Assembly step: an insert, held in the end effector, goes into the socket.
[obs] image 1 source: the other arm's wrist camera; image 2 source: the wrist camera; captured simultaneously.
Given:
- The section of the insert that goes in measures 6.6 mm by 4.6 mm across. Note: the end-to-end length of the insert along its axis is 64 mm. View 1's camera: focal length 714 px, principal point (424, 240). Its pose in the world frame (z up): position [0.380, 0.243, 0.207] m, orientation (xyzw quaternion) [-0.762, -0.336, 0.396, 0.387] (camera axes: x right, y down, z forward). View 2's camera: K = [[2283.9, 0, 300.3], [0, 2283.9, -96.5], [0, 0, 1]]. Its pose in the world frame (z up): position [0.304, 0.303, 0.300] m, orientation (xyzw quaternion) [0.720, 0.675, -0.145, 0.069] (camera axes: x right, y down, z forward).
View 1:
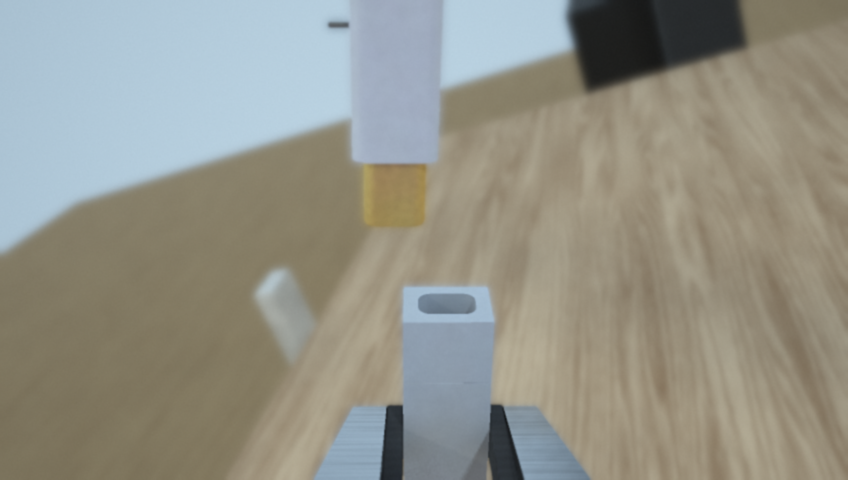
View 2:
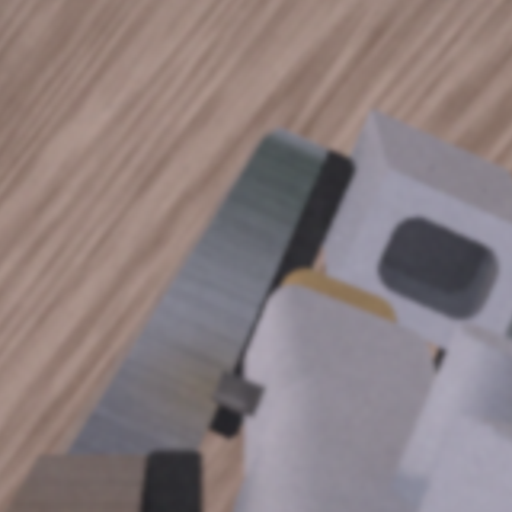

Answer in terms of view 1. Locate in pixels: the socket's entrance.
(447, 303)
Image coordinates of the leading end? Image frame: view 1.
(394, 219)
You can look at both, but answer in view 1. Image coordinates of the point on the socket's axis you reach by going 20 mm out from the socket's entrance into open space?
(450, 139)
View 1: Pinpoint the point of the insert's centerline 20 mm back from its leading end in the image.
(396, 26)
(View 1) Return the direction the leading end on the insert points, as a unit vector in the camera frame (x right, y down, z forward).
[-0.03, 0.90, 0.43]
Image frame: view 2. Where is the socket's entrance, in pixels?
(438, 268)
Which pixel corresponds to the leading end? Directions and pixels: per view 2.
(331, 320)
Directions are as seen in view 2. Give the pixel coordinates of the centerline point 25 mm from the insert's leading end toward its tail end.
(354, 473)
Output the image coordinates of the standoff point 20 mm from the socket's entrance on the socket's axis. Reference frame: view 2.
(466, 355)
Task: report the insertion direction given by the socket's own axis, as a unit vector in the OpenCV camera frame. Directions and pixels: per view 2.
[-0.01, -0.06, 1.00]
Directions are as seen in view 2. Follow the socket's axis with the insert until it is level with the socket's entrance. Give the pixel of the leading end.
(326, 271)
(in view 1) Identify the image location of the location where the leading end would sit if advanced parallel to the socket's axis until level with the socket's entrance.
(395, 316)
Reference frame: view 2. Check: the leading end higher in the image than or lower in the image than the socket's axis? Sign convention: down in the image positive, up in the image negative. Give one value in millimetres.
+0.2
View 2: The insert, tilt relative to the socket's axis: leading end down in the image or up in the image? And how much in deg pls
up, 1°
